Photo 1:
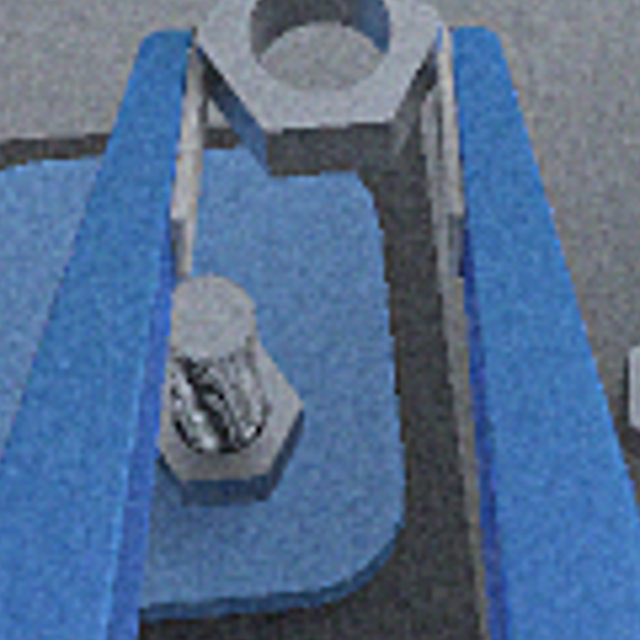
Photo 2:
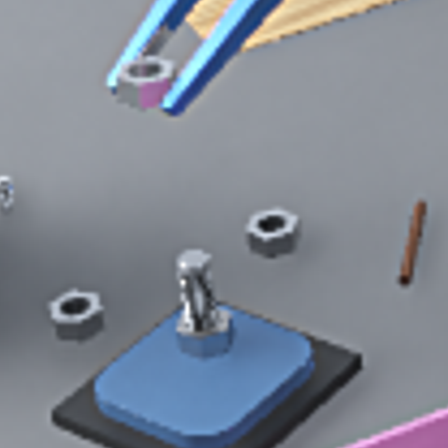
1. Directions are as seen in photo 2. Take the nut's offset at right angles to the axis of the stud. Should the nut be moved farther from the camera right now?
No
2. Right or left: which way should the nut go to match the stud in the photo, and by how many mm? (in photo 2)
Right, 4.4 mm
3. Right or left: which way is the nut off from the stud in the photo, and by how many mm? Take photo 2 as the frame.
Left, 4.4 mm
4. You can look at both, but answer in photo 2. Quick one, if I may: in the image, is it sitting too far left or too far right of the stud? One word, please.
left
